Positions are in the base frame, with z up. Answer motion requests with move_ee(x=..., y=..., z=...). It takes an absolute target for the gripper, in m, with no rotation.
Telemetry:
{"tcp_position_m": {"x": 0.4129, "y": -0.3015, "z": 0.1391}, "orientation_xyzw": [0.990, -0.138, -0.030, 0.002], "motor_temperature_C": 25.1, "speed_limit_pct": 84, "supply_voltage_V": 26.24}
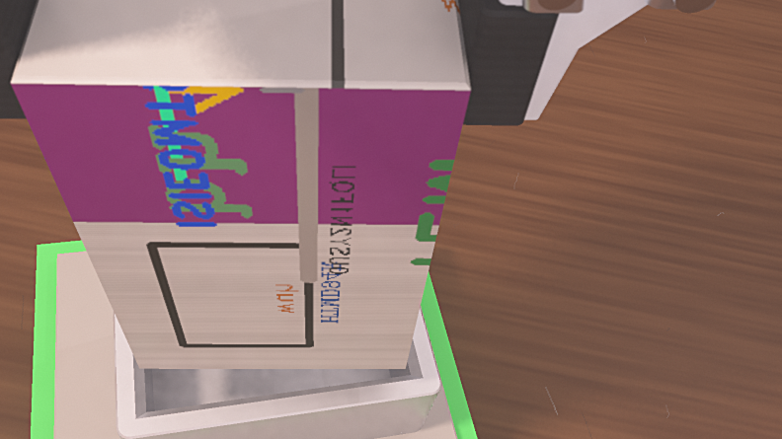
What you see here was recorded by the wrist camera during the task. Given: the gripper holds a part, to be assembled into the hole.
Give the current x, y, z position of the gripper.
{"x": 0.4129, "y": -0.3015, "z": 0.1391}
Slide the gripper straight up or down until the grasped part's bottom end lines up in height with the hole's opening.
move_ee(x=0.4129, y=-0.3015, z=0.1311)
